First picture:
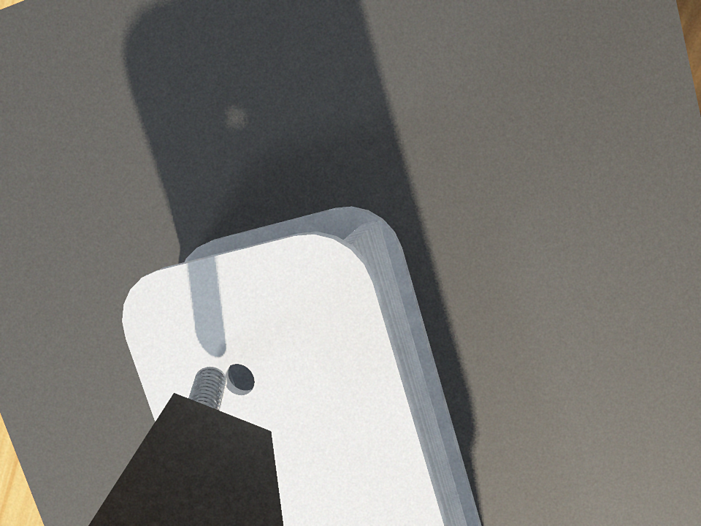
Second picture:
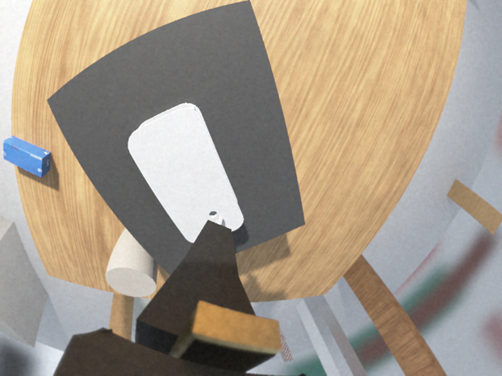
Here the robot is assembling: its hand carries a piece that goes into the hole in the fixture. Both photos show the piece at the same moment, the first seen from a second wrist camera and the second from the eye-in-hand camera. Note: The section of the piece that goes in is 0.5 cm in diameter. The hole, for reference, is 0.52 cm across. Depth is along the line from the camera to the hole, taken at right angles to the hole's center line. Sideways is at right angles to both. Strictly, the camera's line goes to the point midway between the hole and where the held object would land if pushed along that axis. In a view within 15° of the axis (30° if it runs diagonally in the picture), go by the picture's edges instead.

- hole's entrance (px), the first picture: [238, 379]
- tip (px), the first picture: [211, 379]
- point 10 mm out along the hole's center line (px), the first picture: [212, 406]
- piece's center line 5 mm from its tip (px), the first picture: [206, 397]
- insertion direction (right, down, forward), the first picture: [0.25, -0.25, 0.93]
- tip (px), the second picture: [219, 217]
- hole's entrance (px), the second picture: [213, 214]
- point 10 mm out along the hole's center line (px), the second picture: [215, 224]
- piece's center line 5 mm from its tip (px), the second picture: [217, 221]
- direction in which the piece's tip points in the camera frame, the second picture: [0.00, -0.39, 0.92]
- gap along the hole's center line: 3 mm
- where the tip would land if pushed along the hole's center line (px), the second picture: [218, 214]
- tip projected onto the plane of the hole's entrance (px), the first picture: [219, 372]
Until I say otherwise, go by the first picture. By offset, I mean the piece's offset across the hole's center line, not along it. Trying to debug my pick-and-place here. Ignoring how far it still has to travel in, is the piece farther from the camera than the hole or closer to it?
Farther
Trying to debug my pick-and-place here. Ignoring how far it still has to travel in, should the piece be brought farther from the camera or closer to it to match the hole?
Closer
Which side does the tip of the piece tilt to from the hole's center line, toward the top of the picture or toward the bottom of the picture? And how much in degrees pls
up, 16°
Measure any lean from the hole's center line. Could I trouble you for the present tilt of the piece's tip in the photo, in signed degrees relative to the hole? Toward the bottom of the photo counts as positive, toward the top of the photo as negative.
-16°
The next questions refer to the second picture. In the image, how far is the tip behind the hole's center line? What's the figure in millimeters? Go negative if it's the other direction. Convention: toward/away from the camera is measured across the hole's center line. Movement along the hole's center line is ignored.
1
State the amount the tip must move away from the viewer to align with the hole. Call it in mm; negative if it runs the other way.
-1
